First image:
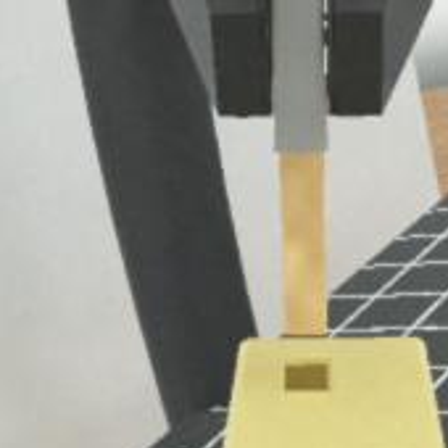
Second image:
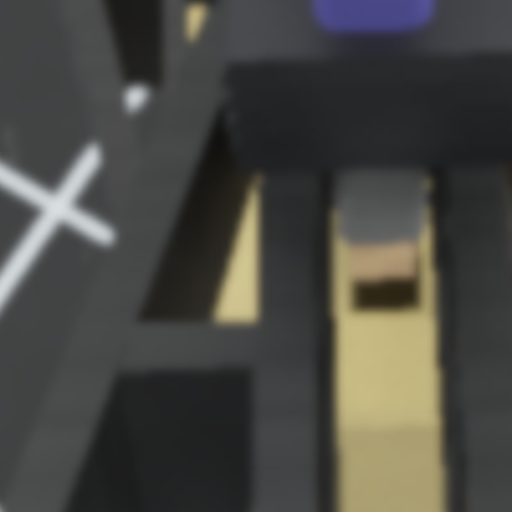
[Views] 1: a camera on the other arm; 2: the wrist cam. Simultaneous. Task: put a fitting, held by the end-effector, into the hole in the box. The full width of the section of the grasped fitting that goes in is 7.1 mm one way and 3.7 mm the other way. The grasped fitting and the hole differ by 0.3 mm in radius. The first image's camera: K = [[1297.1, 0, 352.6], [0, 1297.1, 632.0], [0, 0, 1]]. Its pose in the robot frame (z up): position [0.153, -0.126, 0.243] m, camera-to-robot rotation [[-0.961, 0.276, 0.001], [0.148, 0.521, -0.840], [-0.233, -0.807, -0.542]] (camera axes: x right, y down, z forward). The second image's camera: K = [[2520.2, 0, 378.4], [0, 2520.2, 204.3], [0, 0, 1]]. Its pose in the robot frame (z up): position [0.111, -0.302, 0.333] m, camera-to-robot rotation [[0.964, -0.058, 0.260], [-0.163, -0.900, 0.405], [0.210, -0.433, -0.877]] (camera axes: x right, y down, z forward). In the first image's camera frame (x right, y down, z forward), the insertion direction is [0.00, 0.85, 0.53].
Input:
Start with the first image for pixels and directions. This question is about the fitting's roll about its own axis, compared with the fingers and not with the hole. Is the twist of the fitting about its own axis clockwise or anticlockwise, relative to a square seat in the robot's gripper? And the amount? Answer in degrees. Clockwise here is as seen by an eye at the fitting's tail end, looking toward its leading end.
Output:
0°
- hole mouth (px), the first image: [305, 374]
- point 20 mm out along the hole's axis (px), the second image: [379, 103]
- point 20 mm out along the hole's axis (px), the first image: [300, 153]
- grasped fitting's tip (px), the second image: [381, 220]
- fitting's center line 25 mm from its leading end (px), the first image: [299, 29]
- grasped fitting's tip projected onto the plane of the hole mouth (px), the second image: [383, 251]
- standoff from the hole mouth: 4.6 mm

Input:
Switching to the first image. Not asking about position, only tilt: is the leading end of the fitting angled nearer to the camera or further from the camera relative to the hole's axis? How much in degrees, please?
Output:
nearer, 7°

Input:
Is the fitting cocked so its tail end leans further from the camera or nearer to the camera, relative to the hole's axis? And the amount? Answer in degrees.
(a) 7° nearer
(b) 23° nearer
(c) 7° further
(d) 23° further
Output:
c
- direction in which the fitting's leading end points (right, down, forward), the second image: [0.01, 0.29, 0.96]
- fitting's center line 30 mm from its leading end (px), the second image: [375, 43]
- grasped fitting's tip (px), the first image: [306, 326]
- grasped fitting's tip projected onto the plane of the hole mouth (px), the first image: [307, 374]
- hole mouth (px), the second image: [385, 250]

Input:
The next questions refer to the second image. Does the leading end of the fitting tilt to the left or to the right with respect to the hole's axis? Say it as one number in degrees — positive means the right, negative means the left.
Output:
0
